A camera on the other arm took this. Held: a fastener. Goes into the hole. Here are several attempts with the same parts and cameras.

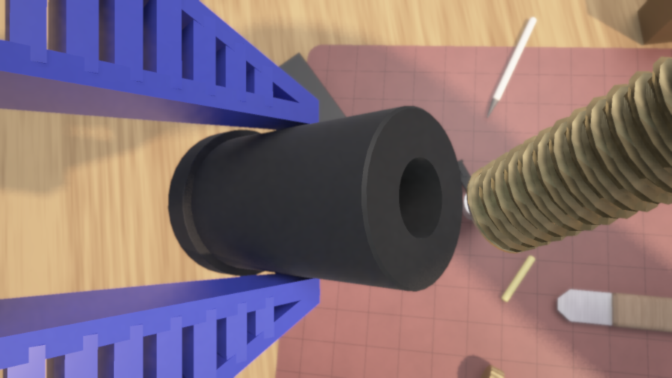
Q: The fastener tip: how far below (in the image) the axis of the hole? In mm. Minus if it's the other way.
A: 2
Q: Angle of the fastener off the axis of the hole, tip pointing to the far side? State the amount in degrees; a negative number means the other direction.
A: 22
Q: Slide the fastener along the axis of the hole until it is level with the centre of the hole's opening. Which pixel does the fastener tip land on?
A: (401, 210)

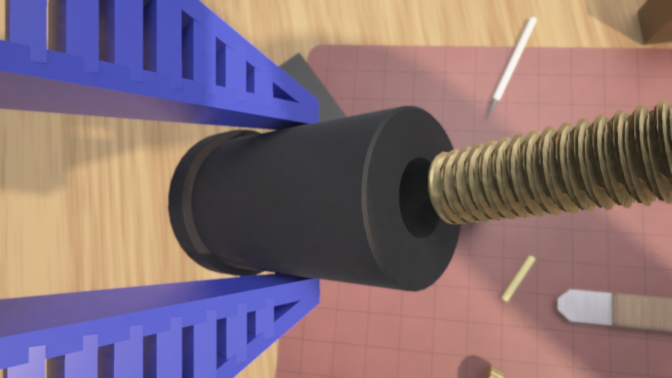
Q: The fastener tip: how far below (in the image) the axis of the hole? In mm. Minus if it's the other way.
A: -1
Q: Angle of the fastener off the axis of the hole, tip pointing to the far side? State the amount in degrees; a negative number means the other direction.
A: 5
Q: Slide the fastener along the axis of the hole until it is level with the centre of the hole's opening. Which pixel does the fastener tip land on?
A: (430, 189)

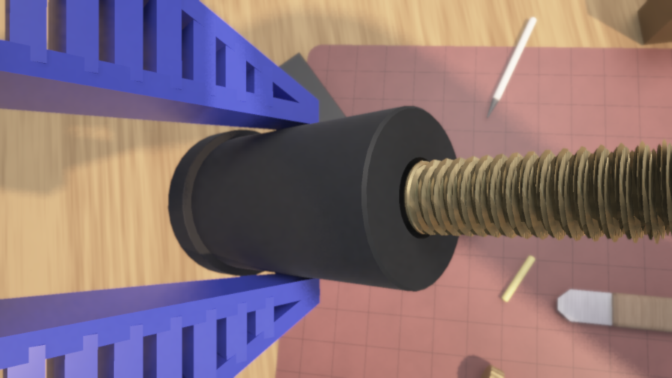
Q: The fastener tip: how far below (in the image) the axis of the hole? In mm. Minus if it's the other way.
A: 0
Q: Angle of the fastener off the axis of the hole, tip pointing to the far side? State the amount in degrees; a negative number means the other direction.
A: 0
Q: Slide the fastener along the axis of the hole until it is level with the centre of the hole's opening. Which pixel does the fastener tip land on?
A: (421, 197)

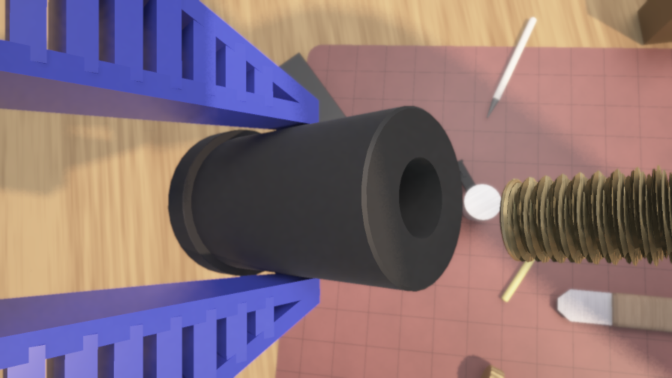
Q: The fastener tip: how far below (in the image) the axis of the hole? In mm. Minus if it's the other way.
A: 3
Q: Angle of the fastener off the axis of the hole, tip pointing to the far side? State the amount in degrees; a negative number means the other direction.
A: 0
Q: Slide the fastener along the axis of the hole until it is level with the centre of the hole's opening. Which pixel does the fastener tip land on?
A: (427, 219)
